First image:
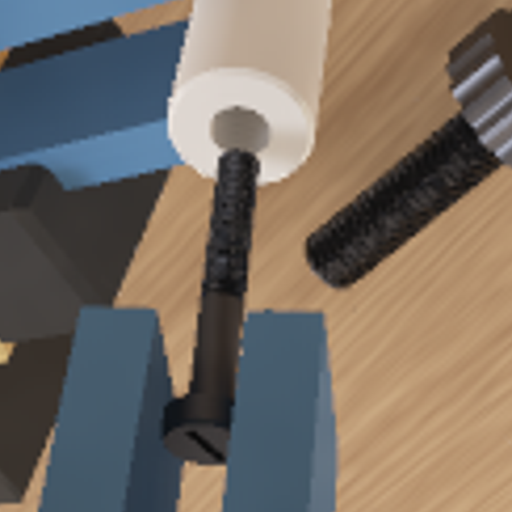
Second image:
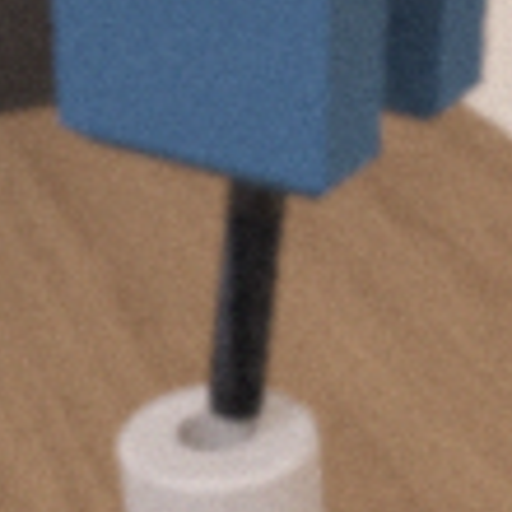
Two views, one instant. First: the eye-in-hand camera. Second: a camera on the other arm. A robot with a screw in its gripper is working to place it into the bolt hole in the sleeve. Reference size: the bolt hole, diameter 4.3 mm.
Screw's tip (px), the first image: (239, 161)
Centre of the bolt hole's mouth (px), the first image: (240, 131)
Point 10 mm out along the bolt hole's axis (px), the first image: (222, 229)
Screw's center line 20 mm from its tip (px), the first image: (209, 415)
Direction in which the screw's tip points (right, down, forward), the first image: [0.00, -0.70, 0.71]
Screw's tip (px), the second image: (235, 406)
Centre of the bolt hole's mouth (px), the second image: (216, 430)
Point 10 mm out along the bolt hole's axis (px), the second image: (201, 254)
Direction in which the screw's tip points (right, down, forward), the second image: [-0.17, 0.86, 0.49]
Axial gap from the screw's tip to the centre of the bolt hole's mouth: 2 mm
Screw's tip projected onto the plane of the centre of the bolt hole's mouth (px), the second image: (237, 435)
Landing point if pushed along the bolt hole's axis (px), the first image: (241, 145)
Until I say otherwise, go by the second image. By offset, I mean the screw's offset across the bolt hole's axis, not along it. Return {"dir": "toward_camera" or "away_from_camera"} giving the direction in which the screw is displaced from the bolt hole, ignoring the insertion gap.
{"dir": "toward_camera"}
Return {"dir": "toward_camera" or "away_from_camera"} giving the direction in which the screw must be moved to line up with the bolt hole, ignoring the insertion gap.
{"dir": "away_from_camera"}
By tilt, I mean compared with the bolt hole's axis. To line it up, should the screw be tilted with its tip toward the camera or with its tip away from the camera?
Tilt it 6° with its tip toward the camera.
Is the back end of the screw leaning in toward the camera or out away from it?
toward
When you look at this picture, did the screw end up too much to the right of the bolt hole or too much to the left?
right
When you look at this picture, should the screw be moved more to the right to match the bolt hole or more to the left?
left
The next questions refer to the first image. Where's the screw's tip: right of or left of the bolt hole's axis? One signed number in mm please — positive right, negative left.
0
